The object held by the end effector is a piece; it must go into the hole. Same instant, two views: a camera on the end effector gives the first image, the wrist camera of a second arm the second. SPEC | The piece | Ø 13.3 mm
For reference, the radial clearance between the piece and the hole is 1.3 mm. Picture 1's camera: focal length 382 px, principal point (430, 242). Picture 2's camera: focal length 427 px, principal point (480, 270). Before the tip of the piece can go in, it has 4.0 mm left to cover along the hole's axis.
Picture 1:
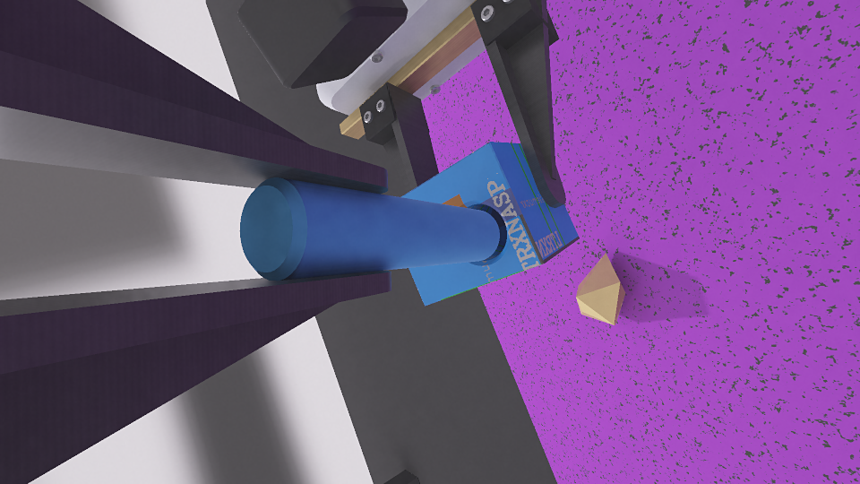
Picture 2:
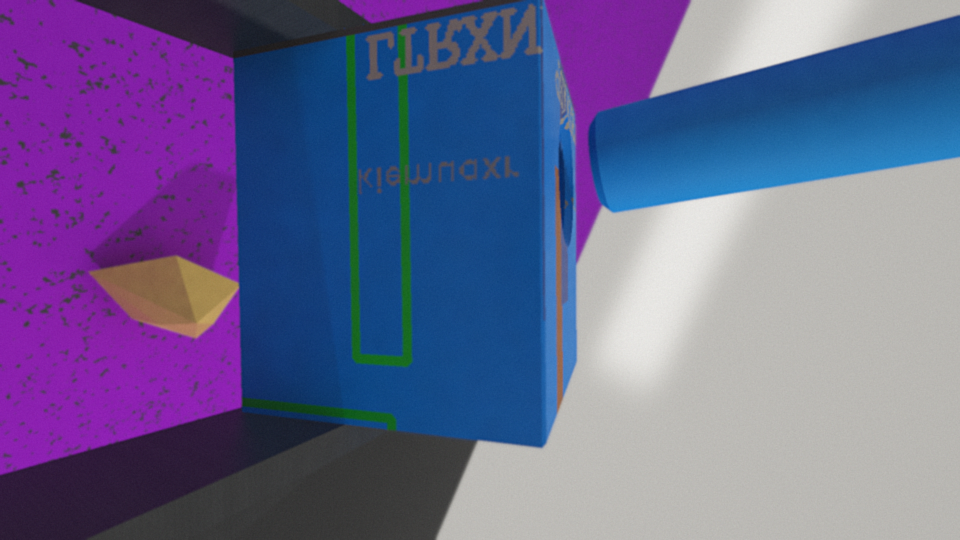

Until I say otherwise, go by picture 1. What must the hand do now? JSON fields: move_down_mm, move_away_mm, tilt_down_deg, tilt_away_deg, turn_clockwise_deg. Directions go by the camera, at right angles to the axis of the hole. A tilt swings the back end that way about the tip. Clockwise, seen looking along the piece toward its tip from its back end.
{"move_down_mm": -0.5, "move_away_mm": 1.9, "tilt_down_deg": 9, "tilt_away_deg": 5, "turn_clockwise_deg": 0}

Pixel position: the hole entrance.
(478, 233)

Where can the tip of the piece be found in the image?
(477, 235)

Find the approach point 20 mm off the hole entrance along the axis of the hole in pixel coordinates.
(437, 247)

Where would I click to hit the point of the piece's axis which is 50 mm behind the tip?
(333, 231)

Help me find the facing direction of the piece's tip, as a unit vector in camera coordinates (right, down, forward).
[0.54, 0.00, 0.84]

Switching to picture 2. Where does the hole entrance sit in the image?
(567, 180)

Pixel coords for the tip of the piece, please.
(598, 165)

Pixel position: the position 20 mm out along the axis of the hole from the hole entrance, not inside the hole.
(734, 168)

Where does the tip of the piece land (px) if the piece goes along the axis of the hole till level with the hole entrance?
(567, 167)

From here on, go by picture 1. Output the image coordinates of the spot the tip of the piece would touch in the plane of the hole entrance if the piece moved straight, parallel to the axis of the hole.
(484, 233)

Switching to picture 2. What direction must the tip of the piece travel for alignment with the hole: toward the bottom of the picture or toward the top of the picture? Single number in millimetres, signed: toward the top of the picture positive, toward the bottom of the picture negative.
-1.7

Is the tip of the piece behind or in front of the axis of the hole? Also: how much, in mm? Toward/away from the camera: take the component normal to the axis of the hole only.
behind, 1.0 mm
